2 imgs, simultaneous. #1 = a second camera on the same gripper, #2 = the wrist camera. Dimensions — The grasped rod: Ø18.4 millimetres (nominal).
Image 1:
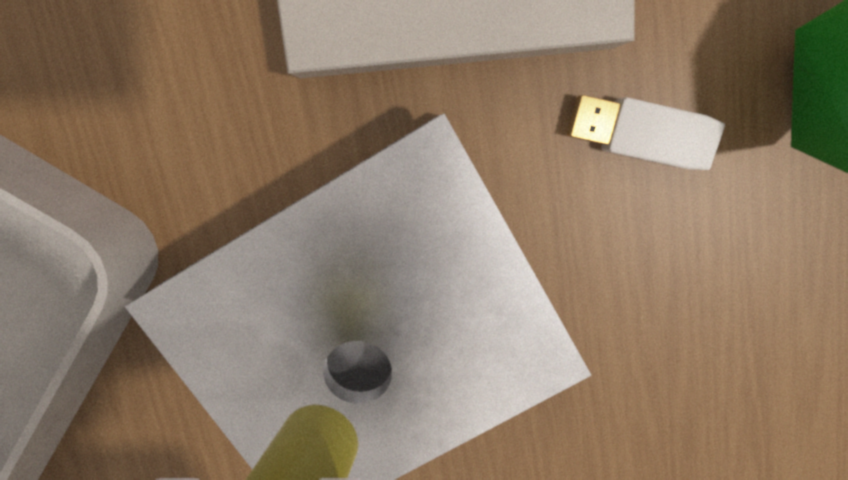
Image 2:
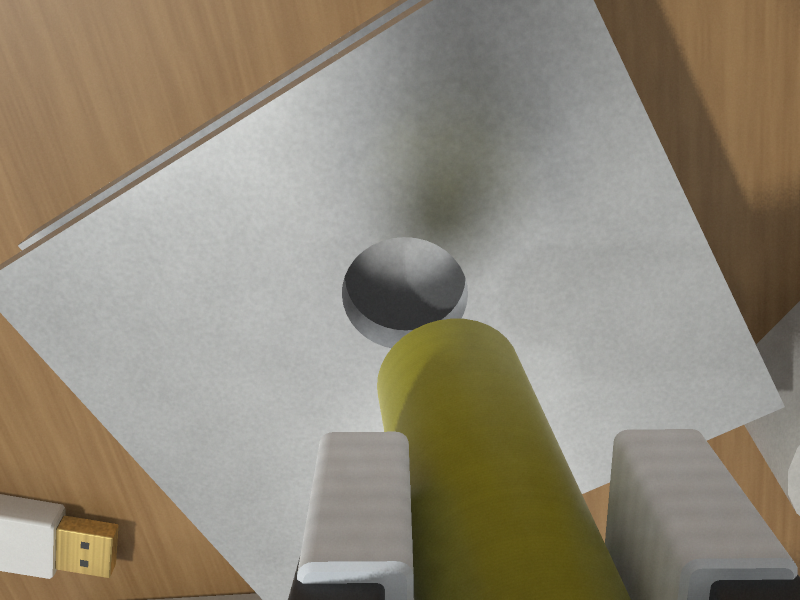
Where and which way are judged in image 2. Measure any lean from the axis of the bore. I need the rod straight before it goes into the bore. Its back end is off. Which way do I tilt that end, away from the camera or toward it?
Toward the camera.
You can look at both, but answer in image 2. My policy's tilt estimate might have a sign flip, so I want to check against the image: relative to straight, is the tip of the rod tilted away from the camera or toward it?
The tip is tilted toward the camera.
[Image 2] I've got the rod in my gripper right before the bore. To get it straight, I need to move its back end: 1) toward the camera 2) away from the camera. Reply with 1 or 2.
1
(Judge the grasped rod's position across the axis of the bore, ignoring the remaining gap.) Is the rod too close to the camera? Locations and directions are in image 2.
Yes.
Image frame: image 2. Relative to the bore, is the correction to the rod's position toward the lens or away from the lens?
Away from the lens
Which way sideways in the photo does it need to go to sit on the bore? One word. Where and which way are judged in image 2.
left
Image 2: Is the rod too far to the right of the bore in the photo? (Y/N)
Y
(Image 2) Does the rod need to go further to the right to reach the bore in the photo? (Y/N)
N
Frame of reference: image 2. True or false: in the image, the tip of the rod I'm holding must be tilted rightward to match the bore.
True
